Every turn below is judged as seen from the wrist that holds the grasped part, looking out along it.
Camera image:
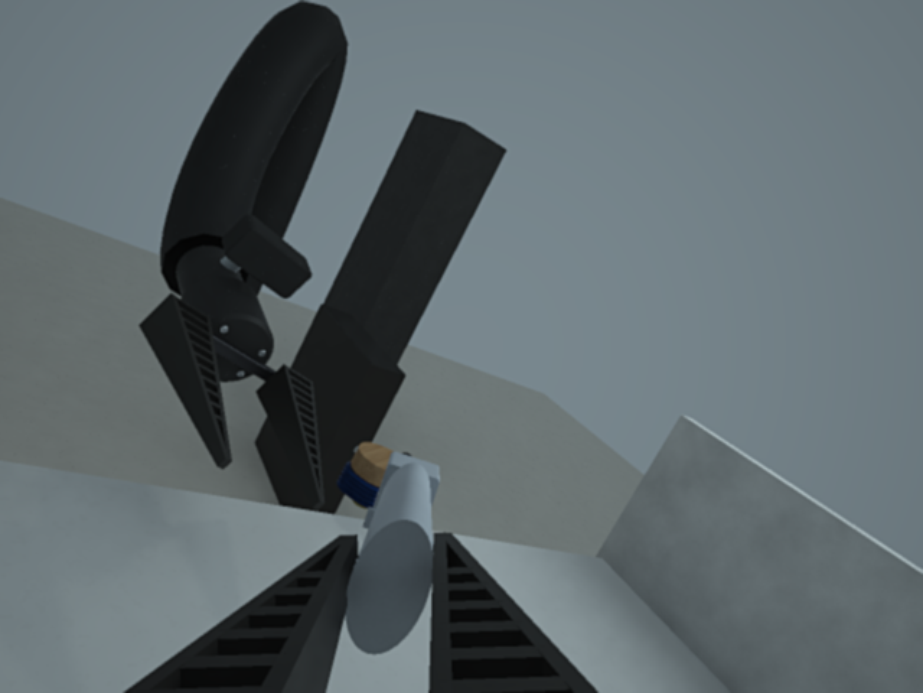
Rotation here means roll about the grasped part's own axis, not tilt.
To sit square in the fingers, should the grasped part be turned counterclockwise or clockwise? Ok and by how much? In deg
Counterclockwise, 19°
